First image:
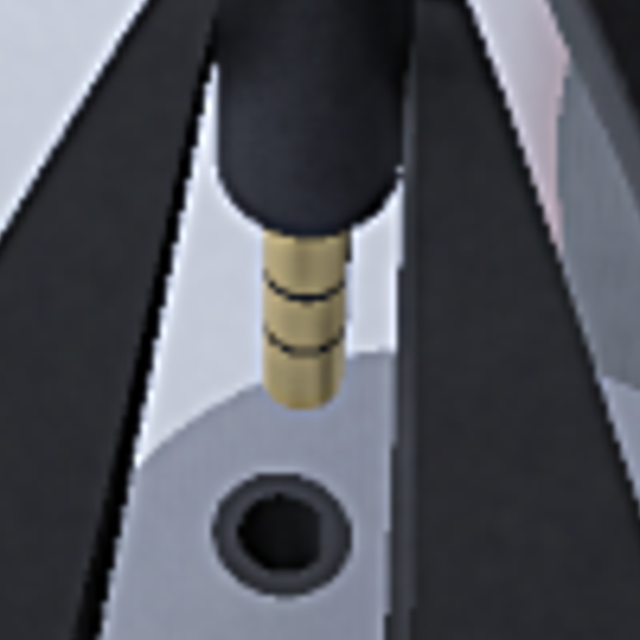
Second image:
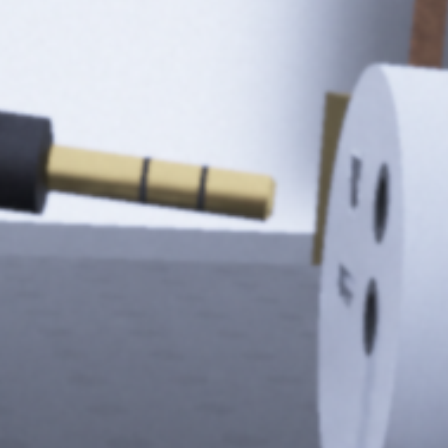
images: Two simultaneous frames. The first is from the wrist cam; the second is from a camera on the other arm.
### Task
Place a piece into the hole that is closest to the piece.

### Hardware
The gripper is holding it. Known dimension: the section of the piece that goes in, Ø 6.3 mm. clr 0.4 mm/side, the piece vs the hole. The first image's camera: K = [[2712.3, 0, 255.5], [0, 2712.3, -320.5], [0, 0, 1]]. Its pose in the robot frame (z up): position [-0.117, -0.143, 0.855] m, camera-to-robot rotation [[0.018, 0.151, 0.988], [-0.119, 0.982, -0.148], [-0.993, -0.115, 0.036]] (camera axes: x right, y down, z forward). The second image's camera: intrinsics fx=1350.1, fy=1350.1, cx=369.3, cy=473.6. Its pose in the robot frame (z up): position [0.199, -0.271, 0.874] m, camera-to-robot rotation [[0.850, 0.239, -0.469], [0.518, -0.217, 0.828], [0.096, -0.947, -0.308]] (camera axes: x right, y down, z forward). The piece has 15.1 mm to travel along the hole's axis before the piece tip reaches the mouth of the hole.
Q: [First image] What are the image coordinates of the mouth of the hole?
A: (282,533)

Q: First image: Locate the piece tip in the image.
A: (302,378)

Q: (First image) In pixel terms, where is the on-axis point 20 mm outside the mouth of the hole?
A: (301,383)

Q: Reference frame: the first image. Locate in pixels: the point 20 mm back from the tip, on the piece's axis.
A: (306,237)

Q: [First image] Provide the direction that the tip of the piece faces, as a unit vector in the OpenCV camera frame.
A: [0.00, 0.69, 0.73]

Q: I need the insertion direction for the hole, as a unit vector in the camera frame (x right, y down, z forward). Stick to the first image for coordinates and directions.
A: [-0.06, 0.76, 0.65]

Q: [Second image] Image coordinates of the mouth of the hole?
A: (381,203)

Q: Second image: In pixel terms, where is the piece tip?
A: (275,199)

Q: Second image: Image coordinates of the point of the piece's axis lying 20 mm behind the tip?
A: (122,177)

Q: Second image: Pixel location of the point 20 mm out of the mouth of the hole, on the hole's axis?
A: (235,192)

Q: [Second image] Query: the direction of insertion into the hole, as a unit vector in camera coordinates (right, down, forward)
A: [0.98, 0.04, 0.19]

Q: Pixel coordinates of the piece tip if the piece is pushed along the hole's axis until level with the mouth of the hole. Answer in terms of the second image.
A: (386,208)

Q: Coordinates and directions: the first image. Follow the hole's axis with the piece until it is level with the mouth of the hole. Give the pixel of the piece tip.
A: (288,490)

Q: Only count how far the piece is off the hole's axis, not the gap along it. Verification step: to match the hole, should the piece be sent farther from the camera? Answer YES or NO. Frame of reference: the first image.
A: NO

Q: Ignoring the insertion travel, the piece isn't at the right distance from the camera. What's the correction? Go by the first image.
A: Bring it closer to the camera.

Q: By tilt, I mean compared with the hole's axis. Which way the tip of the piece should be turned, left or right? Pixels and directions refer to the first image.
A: It should be turned to the left.

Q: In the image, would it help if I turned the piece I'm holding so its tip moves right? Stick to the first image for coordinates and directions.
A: No

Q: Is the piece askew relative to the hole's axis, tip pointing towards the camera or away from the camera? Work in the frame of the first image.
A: Away

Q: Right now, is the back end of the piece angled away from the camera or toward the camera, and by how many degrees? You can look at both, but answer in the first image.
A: Toward the camera, 7 degrees
